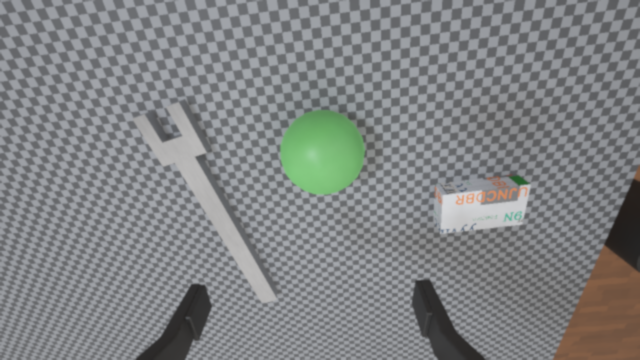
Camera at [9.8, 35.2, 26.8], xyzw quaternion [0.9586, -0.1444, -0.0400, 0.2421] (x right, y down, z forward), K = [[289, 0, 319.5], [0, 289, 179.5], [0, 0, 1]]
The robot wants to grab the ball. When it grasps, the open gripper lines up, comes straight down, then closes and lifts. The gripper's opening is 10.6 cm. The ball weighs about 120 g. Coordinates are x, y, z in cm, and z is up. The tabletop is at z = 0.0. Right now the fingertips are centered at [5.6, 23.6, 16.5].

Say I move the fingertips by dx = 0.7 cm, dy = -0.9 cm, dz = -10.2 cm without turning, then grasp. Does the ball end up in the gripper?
No.

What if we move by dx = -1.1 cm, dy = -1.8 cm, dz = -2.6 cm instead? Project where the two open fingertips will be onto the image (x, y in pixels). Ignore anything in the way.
[221, 283] and [388, 280]

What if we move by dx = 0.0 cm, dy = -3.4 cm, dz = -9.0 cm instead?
[264, 234] and [389, 231]

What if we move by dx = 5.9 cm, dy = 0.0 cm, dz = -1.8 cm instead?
[316, 247] and [513, 242]

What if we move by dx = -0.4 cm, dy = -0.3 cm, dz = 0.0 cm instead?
[205, 301] and [406, 297]
